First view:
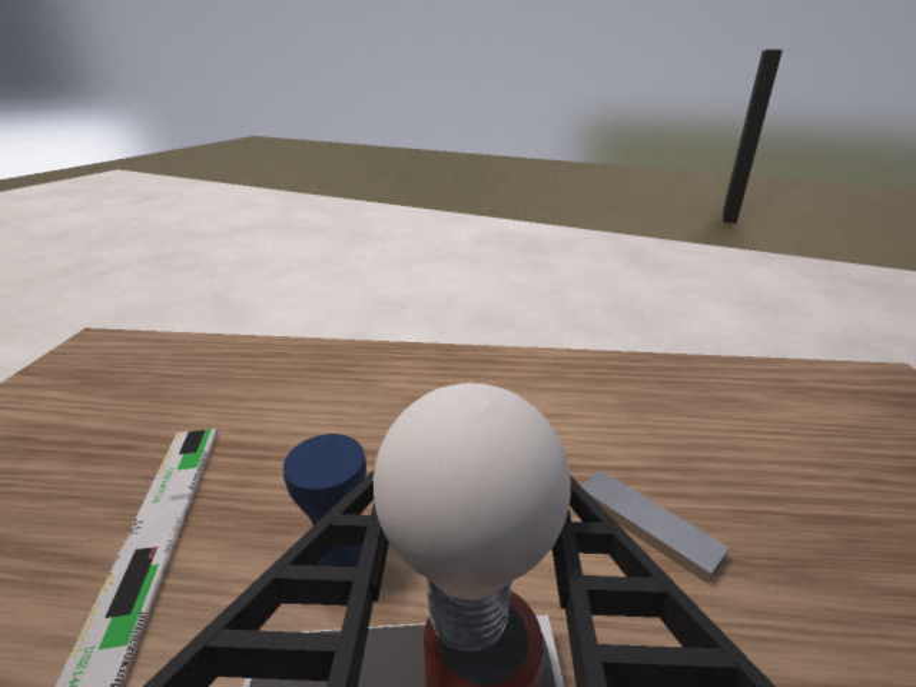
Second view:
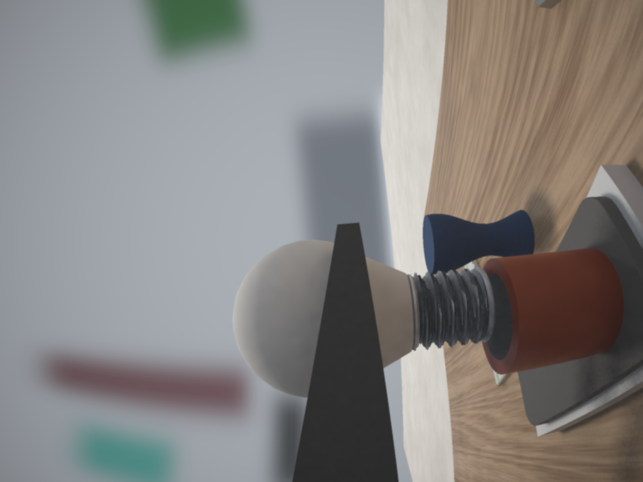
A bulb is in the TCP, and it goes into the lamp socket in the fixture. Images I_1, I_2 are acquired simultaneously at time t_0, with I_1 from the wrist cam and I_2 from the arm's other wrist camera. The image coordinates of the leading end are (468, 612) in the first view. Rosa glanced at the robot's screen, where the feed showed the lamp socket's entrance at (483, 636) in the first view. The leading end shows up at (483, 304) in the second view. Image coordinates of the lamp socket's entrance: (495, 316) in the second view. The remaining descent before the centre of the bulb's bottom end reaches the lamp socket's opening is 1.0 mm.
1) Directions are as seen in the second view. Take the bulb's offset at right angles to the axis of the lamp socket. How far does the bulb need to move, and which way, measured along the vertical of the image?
2.9 mm toward the bottom
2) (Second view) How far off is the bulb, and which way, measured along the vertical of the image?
2.9 mm toward the top
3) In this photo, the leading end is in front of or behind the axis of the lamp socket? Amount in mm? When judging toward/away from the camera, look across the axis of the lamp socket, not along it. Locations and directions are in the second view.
behind, 4.4 mm
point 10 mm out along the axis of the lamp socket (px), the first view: (484, 606)
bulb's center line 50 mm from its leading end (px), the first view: (472, 424)
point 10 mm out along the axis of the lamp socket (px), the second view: (450, 322)
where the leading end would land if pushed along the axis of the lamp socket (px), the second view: (487, 304)
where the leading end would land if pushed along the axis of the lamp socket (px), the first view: (468, 616)
